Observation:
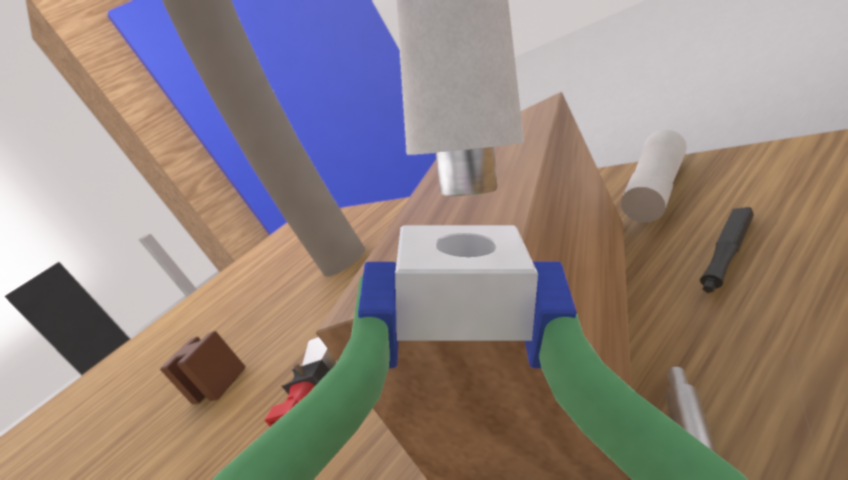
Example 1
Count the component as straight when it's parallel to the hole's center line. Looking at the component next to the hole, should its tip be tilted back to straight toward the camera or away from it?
Its tip should be tilted back away from the camera.

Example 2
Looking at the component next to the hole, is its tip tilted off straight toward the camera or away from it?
Its tip is tilted off toward the camera.

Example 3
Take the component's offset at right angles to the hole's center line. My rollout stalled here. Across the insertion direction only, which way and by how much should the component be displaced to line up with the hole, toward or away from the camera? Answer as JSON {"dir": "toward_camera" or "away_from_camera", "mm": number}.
{"dir": "away_from_camera", "mm": 4.0}

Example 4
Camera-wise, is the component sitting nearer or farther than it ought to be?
nearer

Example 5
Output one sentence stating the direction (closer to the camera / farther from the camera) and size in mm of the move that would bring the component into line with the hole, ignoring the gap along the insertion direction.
Move it 4.0 mm farther from the camera.

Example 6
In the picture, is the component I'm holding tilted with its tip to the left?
No

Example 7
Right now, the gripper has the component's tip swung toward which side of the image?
Right

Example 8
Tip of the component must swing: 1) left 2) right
1
